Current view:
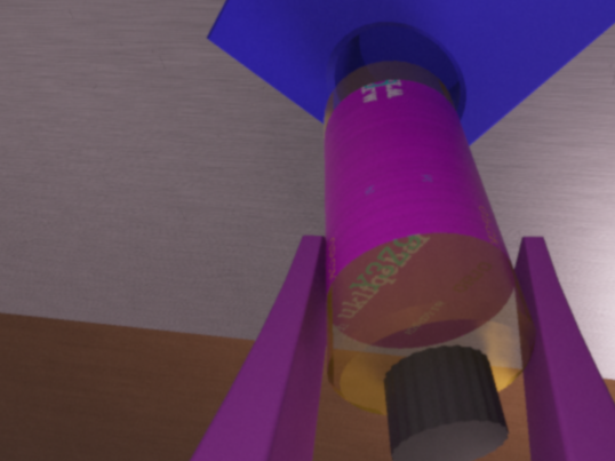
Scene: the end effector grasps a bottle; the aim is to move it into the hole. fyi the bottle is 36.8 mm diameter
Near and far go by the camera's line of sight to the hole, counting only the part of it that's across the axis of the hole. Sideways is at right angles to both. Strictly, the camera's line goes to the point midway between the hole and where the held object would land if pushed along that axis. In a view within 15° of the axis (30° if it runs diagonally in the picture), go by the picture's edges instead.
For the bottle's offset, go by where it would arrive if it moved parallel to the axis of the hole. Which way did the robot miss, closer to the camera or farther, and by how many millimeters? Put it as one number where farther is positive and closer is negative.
+3.4 mm
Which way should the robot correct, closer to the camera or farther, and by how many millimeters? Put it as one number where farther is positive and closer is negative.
-3.4 mm
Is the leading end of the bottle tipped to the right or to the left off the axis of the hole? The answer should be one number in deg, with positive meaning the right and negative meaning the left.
-17
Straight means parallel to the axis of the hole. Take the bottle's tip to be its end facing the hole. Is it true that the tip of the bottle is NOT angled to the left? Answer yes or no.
no
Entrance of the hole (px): [395, 93]
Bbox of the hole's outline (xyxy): [332, 29, 459, 146]
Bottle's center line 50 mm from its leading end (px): [414, 247]
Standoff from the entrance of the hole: 7.6 mm
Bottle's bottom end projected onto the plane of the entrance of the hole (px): [395, 103]
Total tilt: 18°
